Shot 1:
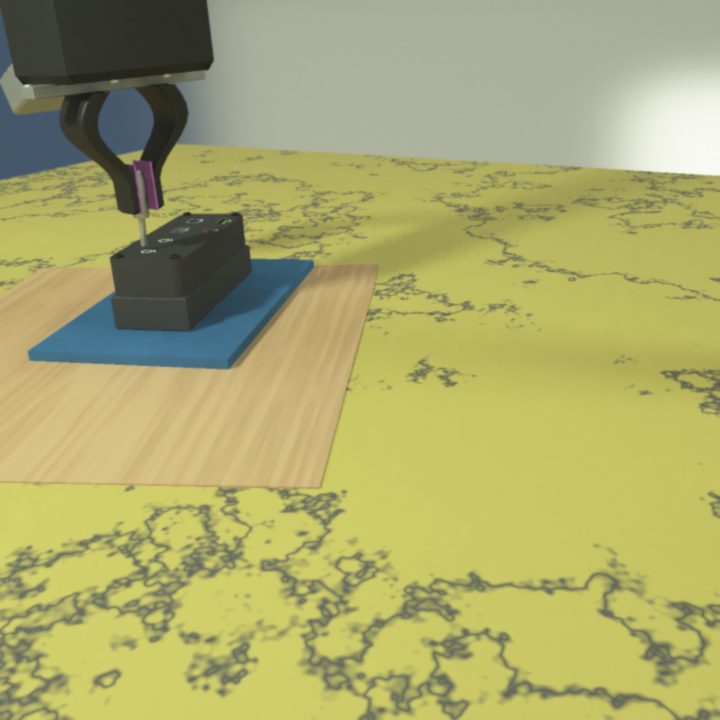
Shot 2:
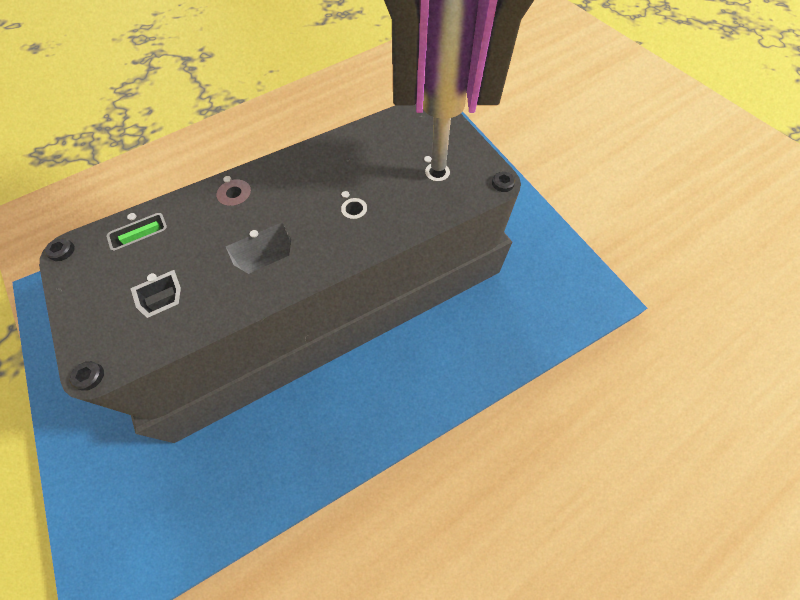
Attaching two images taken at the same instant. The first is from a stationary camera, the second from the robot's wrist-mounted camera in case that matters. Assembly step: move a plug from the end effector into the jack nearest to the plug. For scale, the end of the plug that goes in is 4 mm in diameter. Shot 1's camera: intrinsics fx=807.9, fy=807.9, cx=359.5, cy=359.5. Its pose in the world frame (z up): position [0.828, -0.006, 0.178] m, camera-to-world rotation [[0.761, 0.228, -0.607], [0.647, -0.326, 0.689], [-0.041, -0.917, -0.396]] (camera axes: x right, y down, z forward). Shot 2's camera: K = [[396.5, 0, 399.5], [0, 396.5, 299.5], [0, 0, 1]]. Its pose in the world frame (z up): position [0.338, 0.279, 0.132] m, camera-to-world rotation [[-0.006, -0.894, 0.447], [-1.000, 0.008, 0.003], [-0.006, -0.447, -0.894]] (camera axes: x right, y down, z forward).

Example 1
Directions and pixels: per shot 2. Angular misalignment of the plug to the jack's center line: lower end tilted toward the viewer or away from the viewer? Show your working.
Lower end at (438, 167)
30 mm back along its center line: (447, 48)
If it were straight, that would be at (450, 53)
The difference has a component of 4.5 px away from the viewer
At about 3.11 px/mm, that's 4.5 / 3.11 = 1.4 mm
Its top leans asin(1.4 / 30) = 3° that way, so its lower end points toward the viewer
So: Toward
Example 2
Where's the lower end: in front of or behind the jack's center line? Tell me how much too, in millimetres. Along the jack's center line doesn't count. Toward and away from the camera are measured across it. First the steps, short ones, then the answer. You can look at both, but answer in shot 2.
Shot 2: lower end at (438, 167), jack at (437, 171)
Shot 1: lower end at (144, 246), jack at (146, 251)
Let g be the gap along the axis, d the offset away from shot 2's camera, and s the offset to the right in shot 2
s ≈ 0.1 mm
In shot 2 it looks 1.1 mm out along the axis: 0.7 g + 0.71 d = 1.1
In shot 1 it looks 3.4 mm out along the axis: 0.97 g - 0.22 d - 0.11 s = 3.4
Solving: g = 3.2 mm, d = -1.6 mm
So: In front, 1.6 mm
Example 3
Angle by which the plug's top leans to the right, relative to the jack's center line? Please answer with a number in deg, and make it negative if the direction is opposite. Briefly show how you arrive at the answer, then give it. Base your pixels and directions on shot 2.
Lower end at (438, 167)
30 mm back along its center line: (447, 48)
If it were straight, that would be at (450, 53)
The difference has a component of 3.5 px to the left
At about 5.07 px/mm, that's 3.5 / 5.07 = 0.7 mm
Its top leans asin(0.7 / 30) = 1° that way, so its lower end points to the right
So: -1
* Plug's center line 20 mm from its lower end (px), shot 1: (141, 213)
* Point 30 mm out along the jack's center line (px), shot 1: (139, 202)
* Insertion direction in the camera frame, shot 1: [0.04, 0.92, 0.40]
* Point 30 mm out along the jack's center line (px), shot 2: (449, 64)
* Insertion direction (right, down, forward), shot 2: [0.01, 0.45, 0.89]
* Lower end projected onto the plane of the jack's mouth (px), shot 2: (437, 175)
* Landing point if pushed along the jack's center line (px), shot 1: (145, 251)
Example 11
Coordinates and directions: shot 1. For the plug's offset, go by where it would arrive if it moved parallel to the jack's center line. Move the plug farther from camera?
No
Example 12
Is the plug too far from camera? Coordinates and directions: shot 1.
Yes
